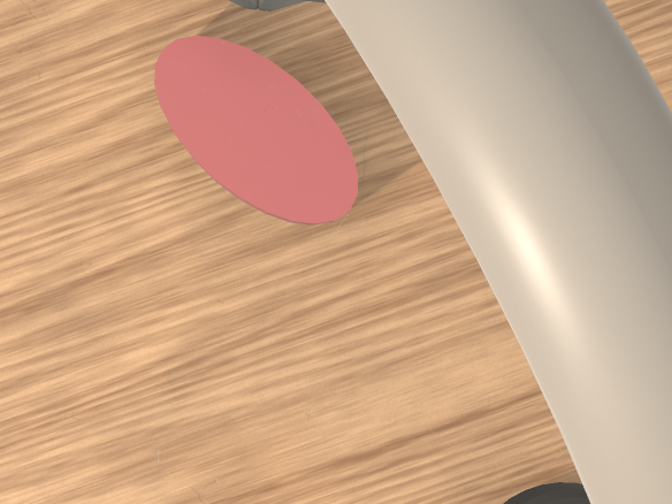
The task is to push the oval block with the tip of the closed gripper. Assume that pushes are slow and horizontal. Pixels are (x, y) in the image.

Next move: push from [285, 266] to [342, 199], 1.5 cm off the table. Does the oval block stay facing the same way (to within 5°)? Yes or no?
No
